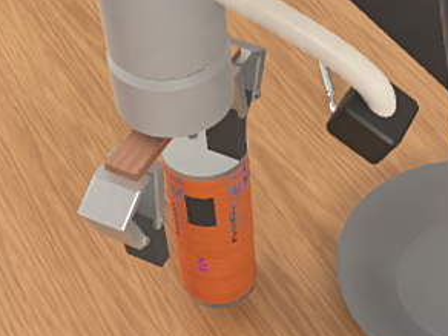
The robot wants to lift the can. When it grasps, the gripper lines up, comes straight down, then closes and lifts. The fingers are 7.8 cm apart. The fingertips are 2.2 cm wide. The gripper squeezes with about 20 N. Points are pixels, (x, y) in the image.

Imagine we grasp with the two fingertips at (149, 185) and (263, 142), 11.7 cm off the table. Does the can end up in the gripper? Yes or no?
Yes
